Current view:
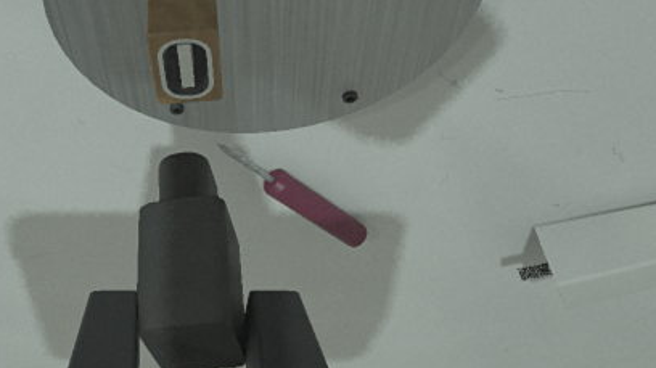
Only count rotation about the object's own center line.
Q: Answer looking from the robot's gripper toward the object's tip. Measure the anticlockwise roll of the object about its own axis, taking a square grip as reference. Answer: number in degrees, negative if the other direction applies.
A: 14
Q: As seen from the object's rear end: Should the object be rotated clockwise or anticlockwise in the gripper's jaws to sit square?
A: clockwise
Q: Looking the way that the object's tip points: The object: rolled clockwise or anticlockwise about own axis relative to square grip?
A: anticlockwise
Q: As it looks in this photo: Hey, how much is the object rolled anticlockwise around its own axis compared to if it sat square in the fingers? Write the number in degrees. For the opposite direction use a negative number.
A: 14
